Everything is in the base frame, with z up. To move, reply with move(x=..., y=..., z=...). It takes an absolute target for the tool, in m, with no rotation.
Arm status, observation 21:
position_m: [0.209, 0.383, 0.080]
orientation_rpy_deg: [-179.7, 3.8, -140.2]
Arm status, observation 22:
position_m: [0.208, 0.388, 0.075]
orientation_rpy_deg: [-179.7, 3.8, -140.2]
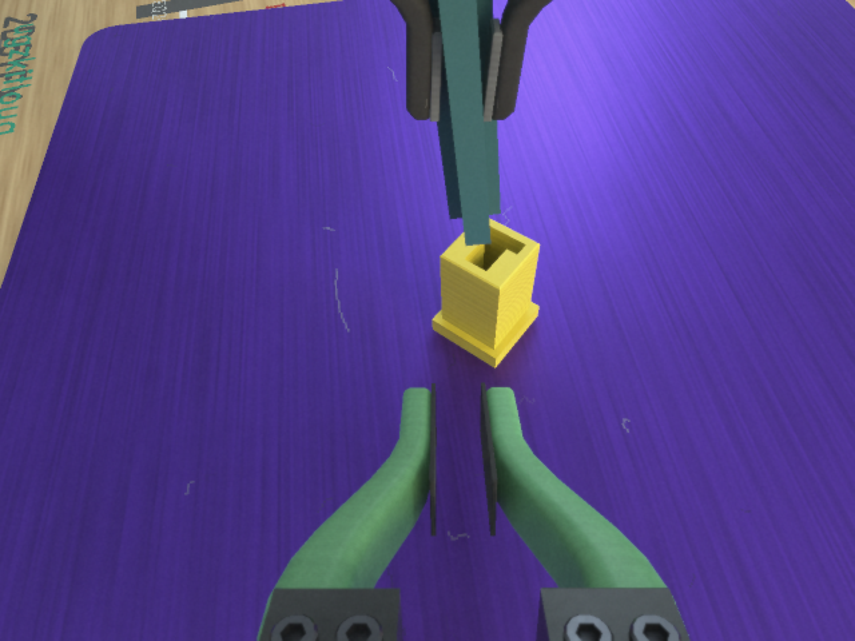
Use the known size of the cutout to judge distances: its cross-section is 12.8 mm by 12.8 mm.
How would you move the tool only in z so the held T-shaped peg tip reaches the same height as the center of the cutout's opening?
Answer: move(x=0.208, y=0.388, z=0.063)
